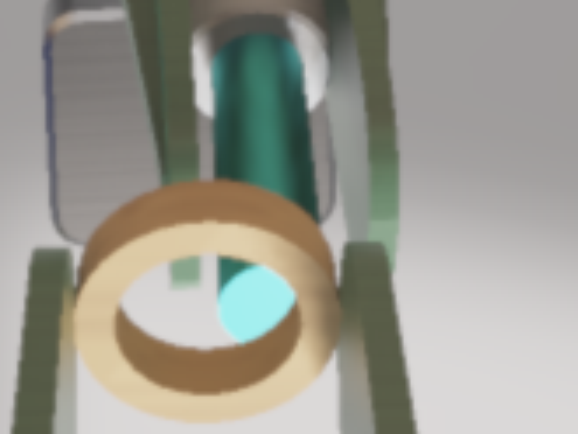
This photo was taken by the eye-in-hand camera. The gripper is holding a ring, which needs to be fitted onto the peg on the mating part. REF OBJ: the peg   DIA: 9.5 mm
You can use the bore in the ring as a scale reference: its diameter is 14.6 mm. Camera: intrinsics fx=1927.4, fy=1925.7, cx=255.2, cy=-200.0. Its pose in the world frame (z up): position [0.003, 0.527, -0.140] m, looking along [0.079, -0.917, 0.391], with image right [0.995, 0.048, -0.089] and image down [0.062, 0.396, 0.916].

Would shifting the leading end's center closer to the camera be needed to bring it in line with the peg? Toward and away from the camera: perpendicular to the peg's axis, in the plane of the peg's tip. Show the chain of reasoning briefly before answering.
Leading end at (206, 279), peg at (273, 307)
Gap along the axis ≈ 6.5 mm
Pushed straight on, it lands at (205, 224)
Its miss has a component of 86.3 px closer to the camera
Scale that way ≈ 9.09 px/mm
Offset = 86.3 / 9.09 = 9.5 mm
Final answer: No
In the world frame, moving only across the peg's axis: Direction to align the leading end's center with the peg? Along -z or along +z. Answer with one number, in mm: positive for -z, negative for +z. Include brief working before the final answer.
Move right ≈ 5.4 mm, along [0.99, 0.01, -0.12]
Move farther from the camera ≈ 9.5 mm, along [0.13, -0.09, 0.99]
z: 5.4 × -0.12 + 9.5 × 0.99 = 8.8 mm
Final answer: -8.8
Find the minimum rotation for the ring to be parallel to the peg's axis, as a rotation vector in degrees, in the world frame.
[0, 0, 0]
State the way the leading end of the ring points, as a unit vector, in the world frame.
[0.00, -1.00, -0.09]
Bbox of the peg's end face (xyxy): [218, 265, 328, 348]
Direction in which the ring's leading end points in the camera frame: [-0.04, -0.48, 0.88]
